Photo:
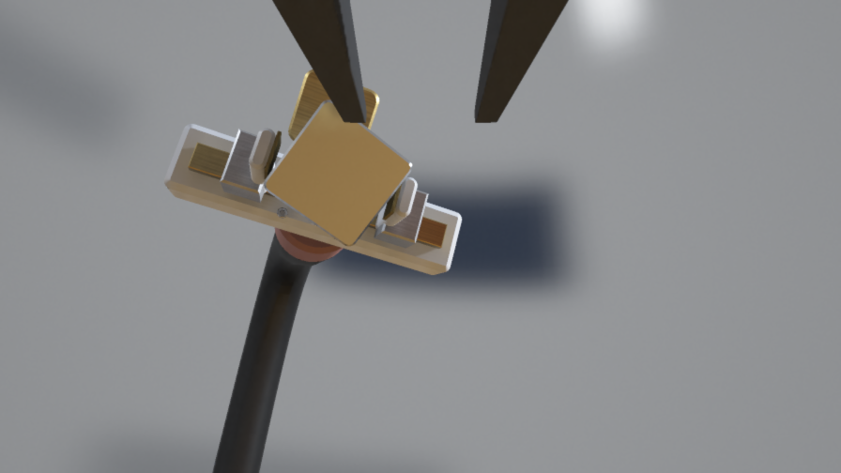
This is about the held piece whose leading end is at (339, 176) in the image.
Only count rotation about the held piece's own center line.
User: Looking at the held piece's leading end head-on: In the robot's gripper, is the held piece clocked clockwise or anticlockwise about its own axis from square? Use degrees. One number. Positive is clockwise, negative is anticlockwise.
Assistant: 18
